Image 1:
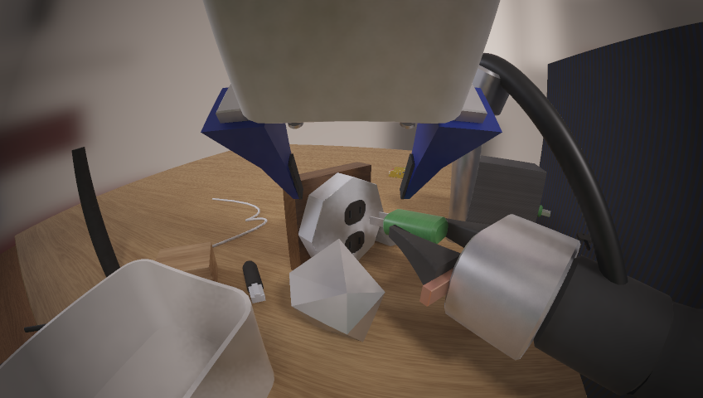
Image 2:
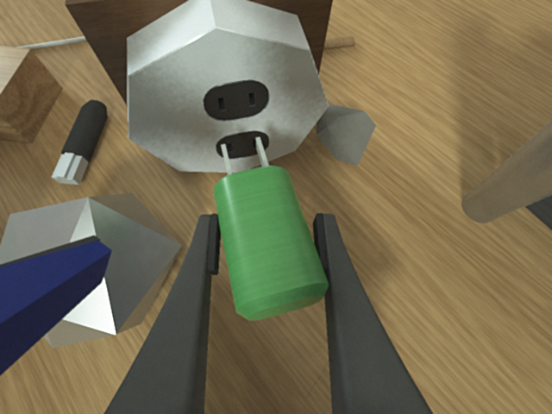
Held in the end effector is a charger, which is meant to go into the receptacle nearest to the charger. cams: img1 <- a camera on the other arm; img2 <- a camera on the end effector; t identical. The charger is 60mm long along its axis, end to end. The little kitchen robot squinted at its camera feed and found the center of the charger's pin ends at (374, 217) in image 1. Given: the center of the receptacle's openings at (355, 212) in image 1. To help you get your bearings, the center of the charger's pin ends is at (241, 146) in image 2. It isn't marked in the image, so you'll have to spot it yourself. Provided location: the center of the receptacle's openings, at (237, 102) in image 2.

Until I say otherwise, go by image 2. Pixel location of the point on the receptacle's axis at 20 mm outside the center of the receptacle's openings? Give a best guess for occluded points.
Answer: (245, 141)
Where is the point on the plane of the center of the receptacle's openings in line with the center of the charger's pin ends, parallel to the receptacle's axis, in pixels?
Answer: (230, 96)
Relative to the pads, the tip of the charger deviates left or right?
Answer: left
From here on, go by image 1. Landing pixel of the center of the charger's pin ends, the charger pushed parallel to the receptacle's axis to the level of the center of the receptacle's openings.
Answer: (353, 209)
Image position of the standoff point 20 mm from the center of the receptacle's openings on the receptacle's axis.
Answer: (372, 219)
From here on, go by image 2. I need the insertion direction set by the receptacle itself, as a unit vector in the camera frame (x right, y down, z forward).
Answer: [-0.21, -0.89, 0.40]
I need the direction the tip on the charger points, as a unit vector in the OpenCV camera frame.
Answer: [-0.25, -0.83, 0.50]
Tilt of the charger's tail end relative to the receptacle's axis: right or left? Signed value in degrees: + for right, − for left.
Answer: 2.7
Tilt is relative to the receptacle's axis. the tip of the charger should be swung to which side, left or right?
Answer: right
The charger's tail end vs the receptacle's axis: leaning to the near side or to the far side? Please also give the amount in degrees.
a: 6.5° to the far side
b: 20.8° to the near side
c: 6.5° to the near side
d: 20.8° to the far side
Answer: c
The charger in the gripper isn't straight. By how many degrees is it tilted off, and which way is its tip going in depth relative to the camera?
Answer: 6.5°, tip away from the camera
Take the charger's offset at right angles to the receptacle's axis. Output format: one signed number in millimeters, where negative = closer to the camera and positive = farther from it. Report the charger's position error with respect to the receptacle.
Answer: -3.6
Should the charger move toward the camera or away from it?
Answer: away
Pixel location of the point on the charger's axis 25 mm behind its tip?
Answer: (256, 202)
